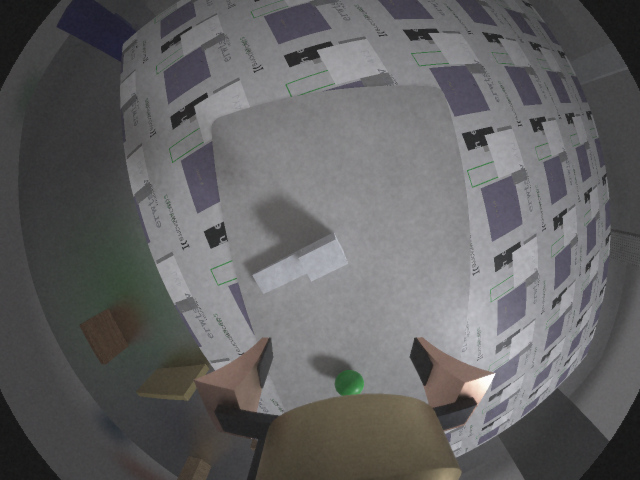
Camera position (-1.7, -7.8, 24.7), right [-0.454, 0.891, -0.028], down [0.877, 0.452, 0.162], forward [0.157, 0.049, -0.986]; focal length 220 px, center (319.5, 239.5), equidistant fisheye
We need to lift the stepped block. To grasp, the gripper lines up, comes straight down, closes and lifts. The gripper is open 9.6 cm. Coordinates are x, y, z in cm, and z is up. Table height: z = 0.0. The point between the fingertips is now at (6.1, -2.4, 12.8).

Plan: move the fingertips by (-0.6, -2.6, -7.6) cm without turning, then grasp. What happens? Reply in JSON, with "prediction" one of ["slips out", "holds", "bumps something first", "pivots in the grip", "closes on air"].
{"prediction": "closes on air"}

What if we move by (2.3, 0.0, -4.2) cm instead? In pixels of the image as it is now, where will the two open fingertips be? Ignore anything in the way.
(273, 336) and (381, 339)

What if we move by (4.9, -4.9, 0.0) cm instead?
(197, 357) and (317, 373)

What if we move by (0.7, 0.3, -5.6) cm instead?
(285, 318) and (389, 319)

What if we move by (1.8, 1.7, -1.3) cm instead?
(288, 361) and (409, 359)
